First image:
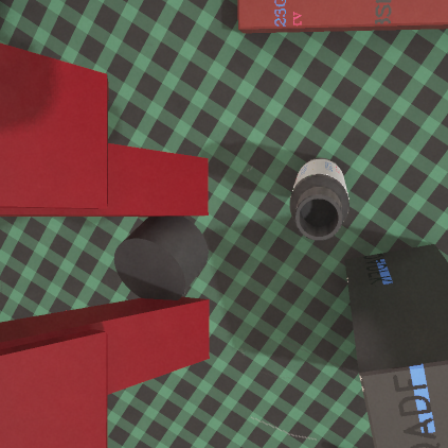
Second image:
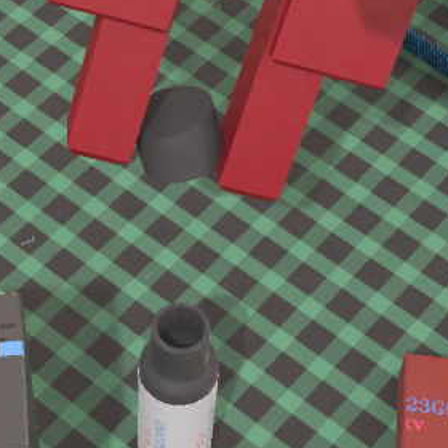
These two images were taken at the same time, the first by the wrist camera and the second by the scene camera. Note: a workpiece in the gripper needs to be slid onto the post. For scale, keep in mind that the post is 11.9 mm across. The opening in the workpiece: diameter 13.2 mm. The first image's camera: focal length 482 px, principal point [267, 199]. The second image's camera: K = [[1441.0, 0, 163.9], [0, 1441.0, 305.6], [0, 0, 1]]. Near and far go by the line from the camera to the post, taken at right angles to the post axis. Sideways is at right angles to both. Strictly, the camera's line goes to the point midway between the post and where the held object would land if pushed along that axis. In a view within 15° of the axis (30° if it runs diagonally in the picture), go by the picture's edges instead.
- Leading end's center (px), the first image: [175, 243]
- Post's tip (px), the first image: [318, 217]
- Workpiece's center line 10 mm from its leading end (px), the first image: [152, 268]
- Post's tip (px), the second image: [181, 327]
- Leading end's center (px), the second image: [184, 157]
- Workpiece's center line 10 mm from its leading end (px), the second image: [172, 117]
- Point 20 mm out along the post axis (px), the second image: [184, 271]
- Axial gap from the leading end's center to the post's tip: 12 mm
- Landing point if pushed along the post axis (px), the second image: [182, 192]
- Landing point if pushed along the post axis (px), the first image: [189, 229]
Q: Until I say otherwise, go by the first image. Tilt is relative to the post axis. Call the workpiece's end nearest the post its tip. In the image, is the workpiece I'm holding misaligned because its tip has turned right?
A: Yes
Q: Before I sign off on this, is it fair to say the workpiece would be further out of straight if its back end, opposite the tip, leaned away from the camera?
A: Yes
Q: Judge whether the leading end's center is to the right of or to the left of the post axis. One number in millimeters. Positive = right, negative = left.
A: -27
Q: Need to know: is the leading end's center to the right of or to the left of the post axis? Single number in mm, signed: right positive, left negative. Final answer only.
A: -27
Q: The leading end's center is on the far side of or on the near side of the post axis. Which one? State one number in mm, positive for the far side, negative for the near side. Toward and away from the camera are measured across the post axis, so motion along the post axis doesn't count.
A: 19
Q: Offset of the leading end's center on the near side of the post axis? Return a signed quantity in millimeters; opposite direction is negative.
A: -19
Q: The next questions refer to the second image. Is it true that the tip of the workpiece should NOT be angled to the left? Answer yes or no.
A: no
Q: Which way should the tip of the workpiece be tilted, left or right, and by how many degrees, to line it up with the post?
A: Left, 15.9 degrees
